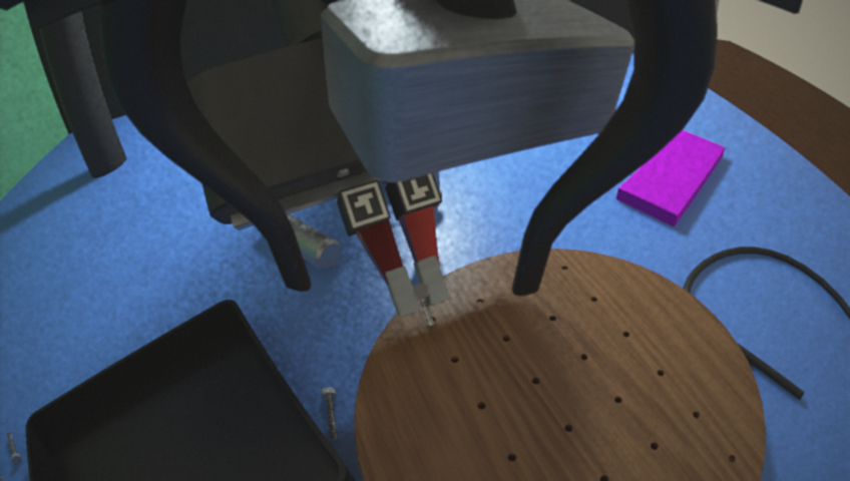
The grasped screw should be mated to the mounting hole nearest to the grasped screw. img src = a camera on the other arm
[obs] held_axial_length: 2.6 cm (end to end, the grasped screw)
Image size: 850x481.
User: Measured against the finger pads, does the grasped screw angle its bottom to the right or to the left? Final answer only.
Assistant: Right
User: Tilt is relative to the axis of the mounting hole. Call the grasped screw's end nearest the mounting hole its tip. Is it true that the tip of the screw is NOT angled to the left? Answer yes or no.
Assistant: yes
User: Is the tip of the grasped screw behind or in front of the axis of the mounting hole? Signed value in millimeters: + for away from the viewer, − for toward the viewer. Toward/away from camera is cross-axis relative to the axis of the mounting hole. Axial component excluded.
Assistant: -3
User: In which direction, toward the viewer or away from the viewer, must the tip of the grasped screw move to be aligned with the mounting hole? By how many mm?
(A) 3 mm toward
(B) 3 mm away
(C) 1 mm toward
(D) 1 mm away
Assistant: B
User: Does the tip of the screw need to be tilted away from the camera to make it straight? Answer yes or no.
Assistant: no
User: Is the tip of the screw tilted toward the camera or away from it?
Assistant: away
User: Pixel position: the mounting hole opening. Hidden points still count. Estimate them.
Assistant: [431, 319]
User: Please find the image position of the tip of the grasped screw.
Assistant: [430, 323]
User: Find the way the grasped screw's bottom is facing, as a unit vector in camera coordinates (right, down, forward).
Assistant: [0.18, 0.70, 0.69]
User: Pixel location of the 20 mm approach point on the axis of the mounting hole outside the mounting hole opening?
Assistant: [428, 290]
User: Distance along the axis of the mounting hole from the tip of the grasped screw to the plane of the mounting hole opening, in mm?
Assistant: 0 mm
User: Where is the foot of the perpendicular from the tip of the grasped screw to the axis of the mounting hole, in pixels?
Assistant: [431, 319]
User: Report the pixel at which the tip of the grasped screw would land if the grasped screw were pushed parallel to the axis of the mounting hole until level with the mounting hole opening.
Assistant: [430, 323]
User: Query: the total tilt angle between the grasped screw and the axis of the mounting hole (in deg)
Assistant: 8°
